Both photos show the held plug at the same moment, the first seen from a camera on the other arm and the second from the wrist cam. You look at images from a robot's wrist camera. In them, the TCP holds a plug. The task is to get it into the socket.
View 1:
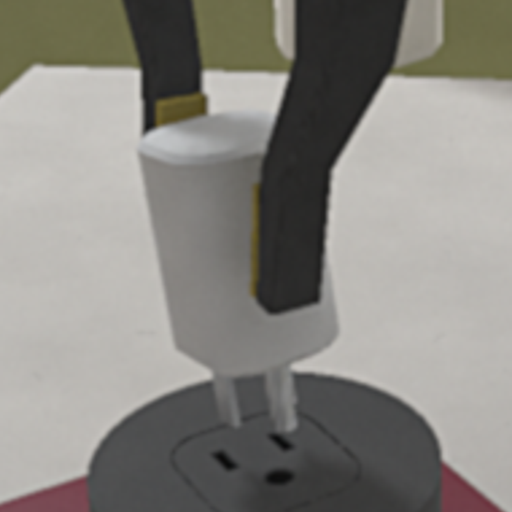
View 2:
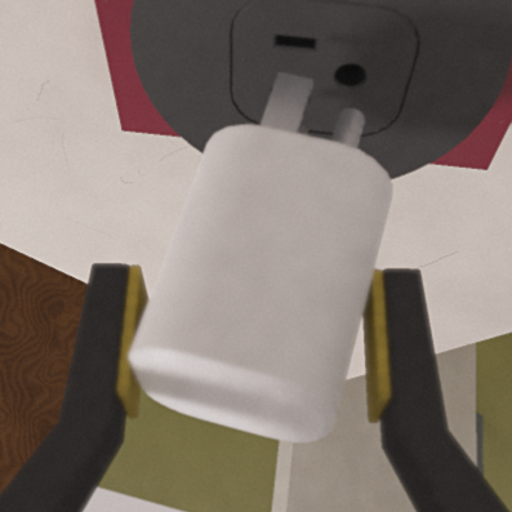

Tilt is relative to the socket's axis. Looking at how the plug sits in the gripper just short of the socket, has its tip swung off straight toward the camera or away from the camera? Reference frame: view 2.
Its tip has swung 2° toward the camera.
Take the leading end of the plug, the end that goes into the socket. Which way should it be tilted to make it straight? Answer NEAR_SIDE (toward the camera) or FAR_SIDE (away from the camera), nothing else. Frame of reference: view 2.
FAR_SIDE
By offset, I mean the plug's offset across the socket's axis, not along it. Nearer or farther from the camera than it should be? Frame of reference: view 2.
nearer
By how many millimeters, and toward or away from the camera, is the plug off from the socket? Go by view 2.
1.2 mm toward the camera.
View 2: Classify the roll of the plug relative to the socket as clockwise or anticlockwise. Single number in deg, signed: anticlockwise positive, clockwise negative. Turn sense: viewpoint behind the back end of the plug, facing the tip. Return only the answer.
1
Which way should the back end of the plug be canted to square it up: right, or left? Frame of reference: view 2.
It should be canted right.
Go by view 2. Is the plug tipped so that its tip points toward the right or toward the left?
Its tip points toward the right.
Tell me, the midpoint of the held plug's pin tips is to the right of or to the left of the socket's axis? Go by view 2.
right
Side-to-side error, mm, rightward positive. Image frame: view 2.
1.0 mm
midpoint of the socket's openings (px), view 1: (265, 462)
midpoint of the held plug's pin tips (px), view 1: (270, 420)
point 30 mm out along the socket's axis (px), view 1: (258, 328)
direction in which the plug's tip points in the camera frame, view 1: [0.14, 0.96, 0.25]
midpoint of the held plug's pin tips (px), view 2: (321, 108)
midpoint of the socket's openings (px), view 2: (319, 73)
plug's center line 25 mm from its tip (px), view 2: (286, 221)
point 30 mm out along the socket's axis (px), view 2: (305, 202)
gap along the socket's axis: 9.7 mm
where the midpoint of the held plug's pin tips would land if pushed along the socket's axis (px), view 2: (325, 69)
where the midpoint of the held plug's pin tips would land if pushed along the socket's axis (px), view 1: (273, 462)
